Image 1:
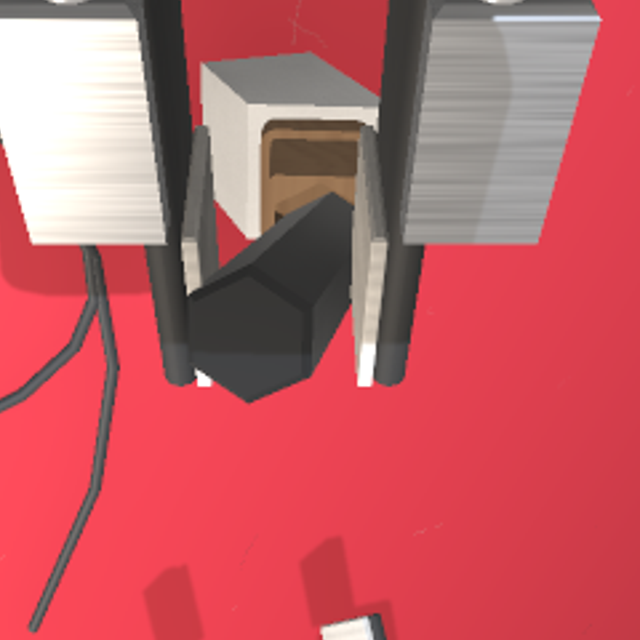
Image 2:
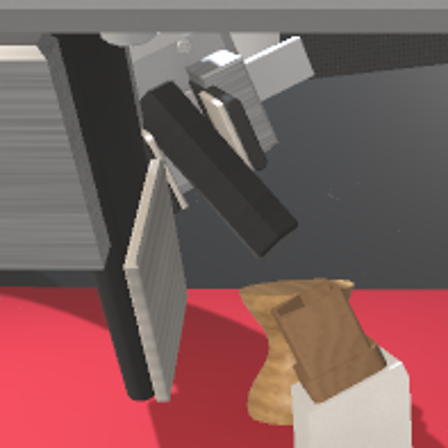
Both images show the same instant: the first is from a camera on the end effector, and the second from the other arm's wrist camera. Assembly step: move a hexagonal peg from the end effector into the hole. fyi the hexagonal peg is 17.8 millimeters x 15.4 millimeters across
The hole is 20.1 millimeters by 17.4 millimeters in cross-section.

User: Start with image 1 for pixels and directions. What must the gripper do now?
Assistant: Tilt the hexagonal peg's tail end 11° right and 17° farther from the camera, pivoting on its leading end. Shift the hexagonal peg 2.3 mm left and 6.3 mm farther from the camera. Then push it straight in.
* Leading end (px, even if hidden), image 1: [330, 239]
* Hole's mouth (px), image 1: [317, 228]
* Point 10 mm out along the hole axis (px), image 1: [319, 252]
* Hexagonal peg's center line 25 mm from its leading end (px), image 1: [302, 272]
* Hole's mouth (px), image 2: [304, 299]
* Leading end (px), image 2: [280, 244]
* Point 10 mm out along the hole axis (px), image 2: [289, 269]
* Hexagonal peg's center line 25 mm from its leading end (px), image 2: [224, 181]
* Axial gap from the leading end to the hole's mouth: 16.8 mm
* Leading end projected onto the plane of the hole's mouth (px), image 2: [305, 293]
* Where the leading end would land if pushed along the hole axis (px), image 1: [327, 199]
